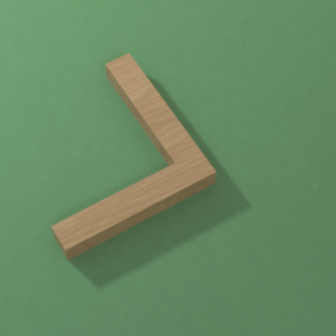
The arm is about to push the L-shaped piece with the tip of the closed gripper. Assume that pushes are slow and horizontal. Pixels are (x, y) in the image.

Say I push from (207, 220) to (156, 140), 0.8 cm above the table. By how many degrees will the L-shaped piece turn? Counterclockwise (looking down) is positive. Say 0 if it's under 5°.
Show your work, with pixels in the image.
In the image, it goes mostly up.
The center of mass is at (143, 159).
The push's line passes right of the center of mass.
Pushing up, right of the center of mass, turns it counterclockwise.
Answer: 26
